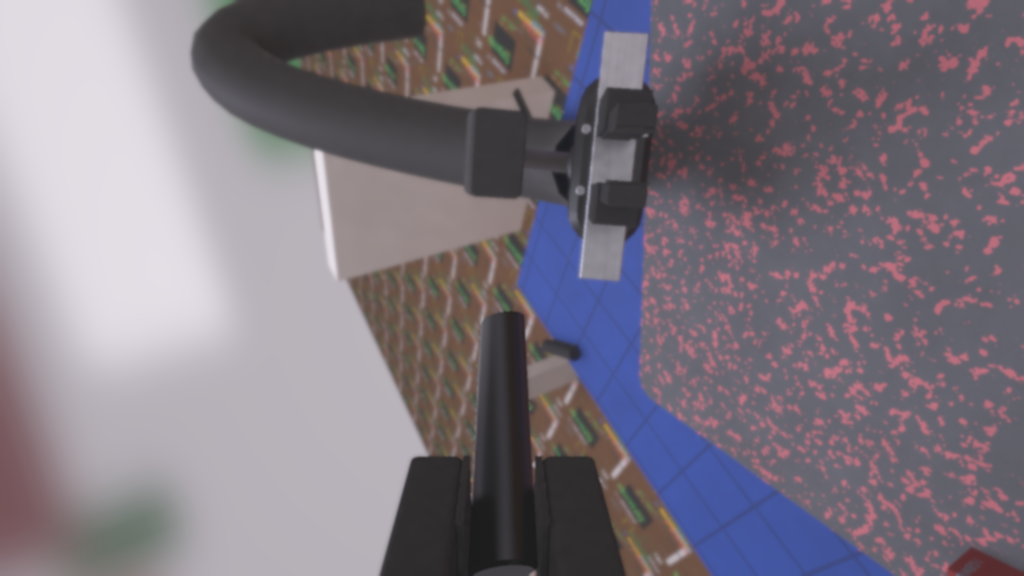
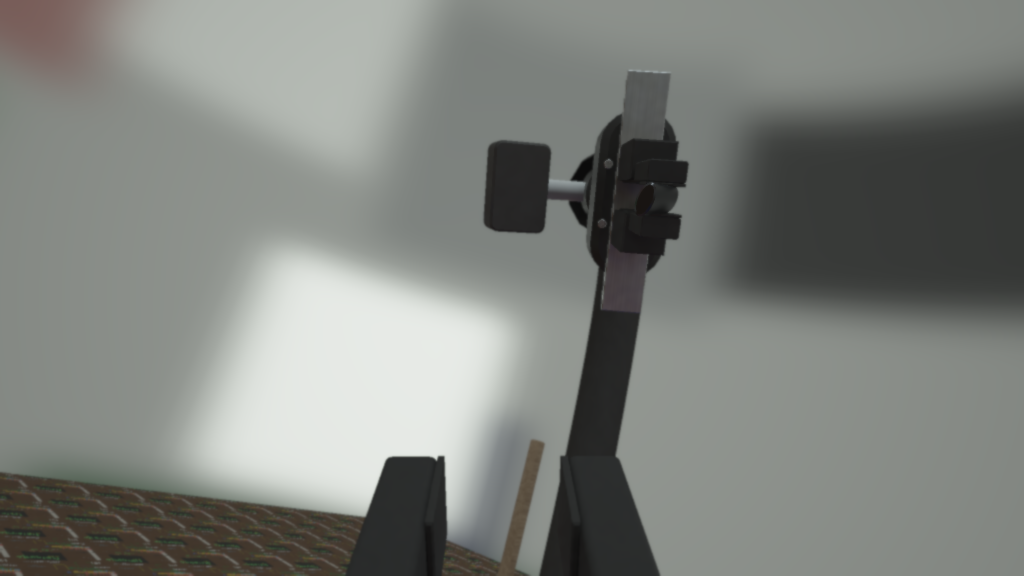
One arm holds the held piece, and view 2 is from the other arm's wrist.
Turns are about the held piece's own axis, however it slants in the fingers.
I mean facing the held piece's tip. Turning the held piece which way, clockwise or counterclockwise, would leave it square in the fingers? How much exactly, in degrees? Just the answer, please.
Counterclockwise, 17°

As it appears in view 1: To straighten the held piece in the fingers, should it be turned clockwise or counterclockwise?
Clockwise
